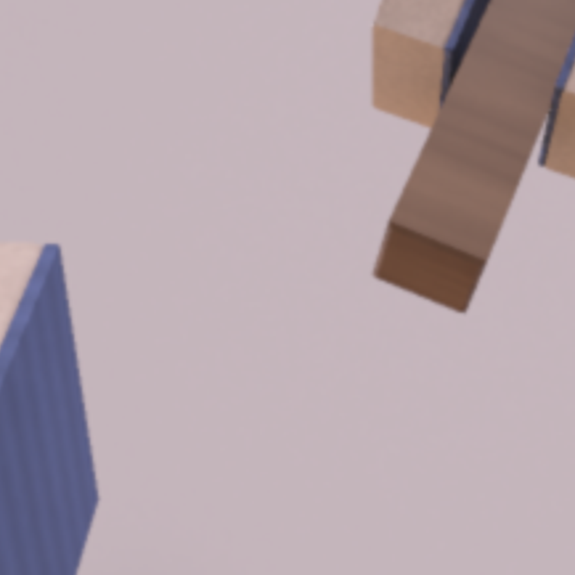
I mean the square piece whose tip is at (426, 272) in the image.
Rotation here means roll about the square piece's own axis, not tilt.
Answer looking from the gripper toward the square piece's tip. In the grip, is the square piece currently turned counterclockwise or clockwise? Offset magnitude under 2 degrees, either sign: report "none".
Counterclockwise
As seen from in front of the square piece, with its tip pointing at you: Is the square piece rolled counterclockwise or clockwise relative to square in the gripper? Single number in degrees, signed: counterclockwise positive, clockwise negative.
-5
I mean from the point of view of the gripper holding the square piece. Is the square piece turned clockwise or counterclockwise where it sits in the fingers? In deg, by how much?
5 degrees counterclockwise
